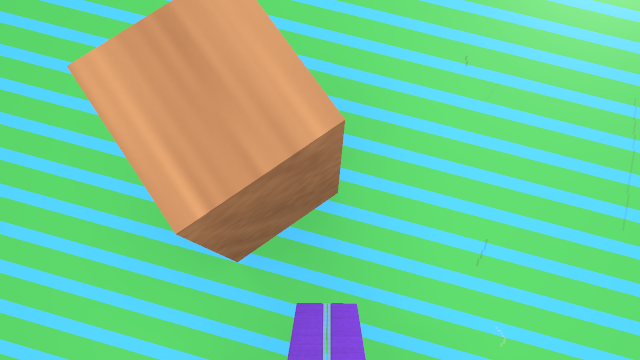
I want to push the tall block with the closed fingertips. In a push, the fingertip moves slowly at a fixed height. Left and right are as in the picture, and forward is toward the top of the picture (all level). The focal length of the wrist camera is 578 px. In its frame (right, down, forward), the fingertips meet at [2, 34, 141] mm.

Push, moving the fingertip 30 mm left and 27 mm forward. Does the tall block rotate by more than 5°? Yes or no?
Yes

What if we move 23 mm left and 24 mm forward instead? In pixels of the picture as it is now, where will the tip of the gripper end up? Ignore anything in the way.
[235, 220]
